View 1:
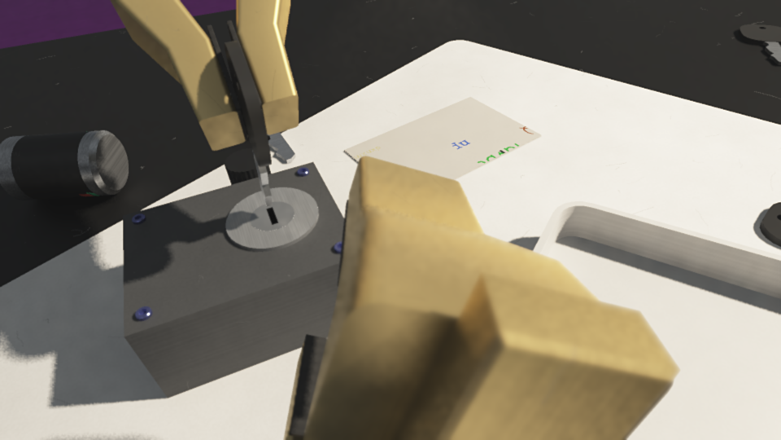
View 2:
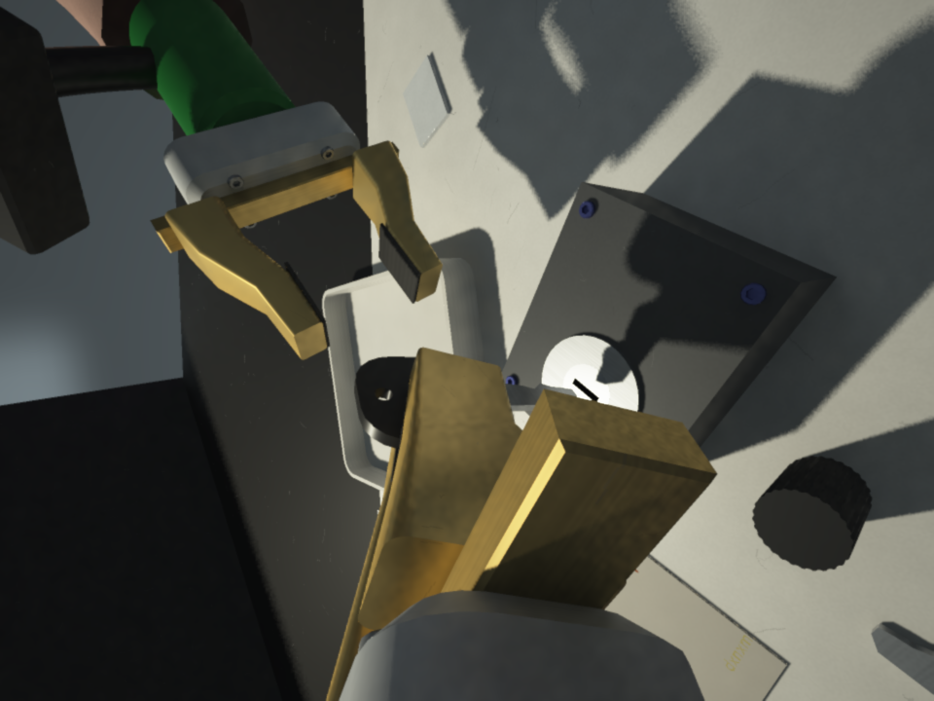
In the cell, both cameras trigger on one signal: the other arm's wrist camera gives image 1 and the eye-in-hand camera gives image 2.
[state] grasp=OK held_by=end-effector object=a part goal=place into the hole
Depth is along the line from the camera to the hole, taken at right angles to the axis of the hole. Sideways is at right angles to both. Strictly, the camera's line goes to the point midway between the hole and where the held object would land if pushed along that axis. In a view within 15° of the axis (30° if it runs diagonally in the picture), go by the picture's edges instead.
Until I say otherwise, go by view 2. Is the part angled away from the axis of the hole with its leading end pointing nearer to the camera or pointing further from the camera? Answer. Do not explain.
nearer
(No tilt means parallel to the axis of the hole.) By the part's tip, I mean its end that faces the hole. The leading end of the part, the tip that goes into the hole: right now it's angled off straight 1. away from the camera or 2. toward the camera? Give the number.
2
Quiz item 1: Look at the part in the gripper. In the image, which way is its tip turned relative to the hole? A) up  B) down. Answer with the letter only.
B
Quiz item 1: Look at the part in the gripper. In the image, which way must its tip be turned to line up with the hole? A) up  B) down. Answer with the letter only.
A
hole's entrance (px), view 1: (272, 215)
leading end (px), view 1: (268, 202)
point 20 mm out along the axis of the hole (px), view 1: (258, 167)
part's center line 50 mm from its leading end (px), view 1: (244, 87)
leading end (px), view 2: (573, 394)
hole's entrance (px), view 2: (585, 390)
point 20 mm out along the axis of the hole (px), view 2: (538, 406)
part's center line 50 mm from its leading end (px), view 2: (391, 398)
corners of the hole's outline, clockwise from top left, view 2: (575, 377), (599, 397), (596, 403), (571, 383)
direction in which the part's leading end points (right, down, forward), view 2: [0.92, 0.03, 0.40]
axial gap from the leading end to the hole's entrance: 5.7 mm
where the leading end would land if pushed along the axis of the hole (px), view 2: (585, 390)
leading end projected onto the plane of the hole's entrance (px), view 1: (272, 215)
